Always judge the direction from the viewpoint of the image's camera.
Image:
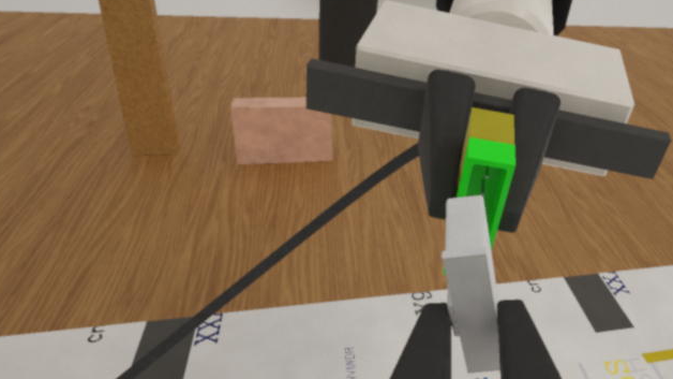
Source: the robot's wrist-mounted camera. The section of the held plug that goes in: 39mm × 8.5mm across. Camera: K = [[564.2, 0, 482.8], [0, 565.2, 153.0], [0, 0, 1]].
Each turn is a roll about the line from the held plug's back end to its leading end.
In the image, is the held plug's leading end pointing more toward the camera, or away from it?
Away
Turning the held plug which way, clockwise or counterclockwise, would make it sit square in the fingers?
Clockwise
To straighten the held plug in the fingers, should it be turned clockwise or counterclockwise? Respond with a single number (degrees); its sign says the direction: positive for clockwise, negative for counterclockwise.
5
